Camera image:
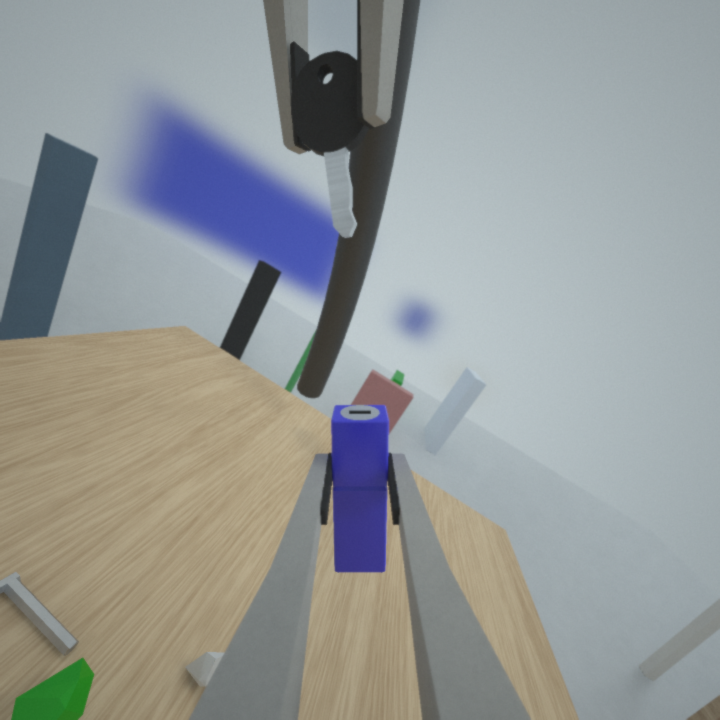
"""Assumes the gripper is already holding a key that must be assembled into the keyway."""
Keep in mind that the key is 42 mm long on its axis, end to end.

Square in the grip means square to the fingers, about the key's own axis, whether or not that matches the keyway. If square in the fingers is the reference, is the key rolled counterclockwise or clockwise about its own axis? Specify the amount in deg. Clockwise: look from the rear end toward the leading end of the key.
counterclockwise, 20°
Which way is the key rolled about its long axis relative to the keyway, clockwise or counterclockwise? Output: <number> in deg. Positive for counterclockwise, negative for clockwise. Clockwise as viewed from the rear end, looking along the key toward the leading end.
-16
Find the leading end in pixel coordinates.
(347, 236)
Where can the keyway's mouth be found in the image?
(359, 412)
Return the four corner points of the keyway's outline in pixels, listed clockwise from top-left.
(349, 410), (370, 410), (371, 414), (348, 414)
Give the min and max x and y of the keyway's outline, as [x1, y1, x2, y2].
[348, 410, 371, 414]
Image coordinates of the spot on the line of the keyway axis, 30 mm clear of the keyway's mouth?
(359, 318)
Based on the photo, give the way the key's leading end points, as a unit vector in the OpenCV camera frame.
[0.12, 0.97, 0.22]
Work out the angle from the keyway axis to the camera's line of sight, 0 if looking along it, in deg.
67°
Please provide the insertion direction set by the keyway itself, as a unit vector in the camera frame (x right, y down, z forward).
[0.00, 0.98, 0.22]
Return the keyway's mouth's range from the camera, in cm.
9.9 cm
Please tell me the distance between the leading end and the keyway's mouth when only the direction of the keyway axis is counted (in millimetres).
52.8 mm
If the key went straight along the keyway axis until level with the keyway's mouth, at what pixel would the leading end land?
(348, 412)
